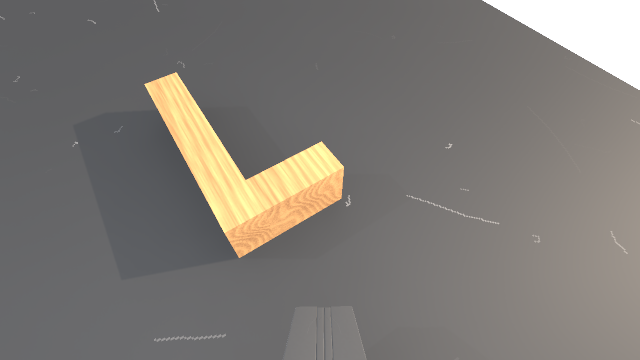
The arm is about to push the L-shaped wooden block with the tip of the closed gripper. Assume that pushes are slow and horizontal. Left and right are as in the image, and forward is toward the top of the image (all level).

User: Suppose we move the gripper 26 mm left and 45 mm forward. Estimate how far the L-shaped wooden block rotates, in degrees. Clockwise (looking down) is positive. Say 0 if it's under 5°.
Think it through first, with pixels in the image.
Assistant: The push goes from (324, 338) to (247, 194).
In the image, it goes mostly up.
The center of mass is at (228, 164). Projected to the push's height, it's at (224, 156).
The push's line passes through the center of mass.
Pushing up, through the center of mass, slides it with almost no turn.
Answer: 0
